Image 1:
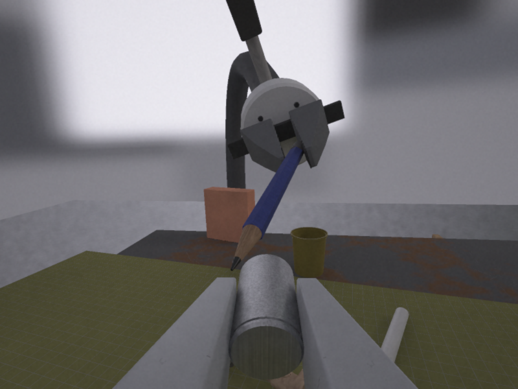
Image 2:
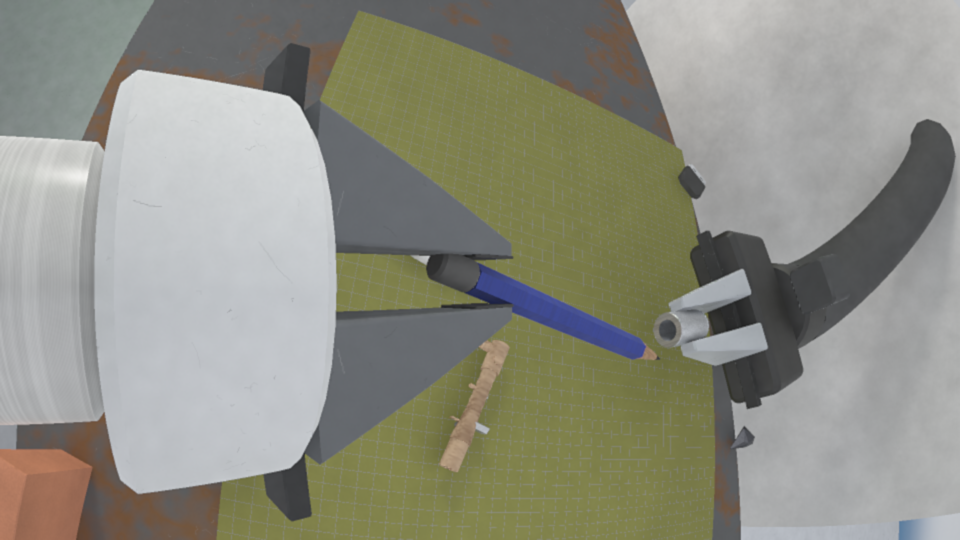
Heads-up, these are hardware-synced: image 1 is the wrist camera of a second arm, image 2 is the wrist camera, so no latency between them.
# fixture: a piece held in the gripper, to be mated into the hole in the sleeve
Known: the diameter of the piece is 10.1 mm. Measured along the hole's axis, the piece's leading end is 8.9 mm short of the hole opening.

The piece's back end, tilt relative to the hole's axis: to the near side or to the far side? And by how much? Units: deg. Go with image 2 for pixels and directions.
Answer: near side, 9°

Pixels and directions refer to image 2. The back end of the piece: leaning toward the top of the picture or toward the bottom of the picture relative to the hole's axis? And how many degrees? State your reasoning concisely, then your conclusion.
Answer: Leading end at (659, 358)
50 mm back along its center line: (604, 335)
If it were straight, that would be at (592, 374)
The difference has a component of 36.4 px toward the top of the picture
At about 2.45 px/mm, that's 36.4 / 2.45 = 14.9 mm
Its back end leans asin(14.9 / 50) = 17° that way, so its leading end points toward the bottom of the picture
Final answer: up, 17°

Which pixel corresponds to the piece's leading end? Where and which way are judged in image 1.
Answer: (231, 270)

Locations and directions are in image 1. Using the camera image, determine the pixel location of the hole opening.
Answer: (266, 277)

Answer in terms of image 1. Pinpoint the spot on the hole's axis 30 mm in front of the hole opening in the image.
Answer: (266, 235)

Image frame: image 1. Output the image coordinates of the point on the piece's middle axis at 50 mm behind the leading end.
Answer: (269, 202)

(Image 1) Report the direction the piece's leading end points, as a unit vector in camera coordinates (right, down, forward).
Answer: [-0.29, 0.48, -0.83]

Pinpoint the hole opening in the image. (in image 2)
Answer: (667, 330)

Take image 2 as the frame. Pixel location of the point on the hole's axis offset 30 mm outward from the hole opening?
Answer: (632, 336)

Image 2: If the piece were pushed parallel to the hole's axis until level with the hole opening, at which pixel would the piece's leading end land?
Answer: (668, 356)

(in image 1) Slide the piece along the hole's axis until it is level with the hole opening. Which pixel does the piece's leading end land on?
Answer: (228, 285)

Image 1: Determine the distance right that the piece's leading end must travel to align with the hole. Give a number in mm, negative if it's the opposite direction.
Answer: +12.4

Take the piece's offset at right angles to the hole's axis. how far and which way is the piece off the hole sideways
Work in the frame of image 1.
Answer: 12.4 mm left
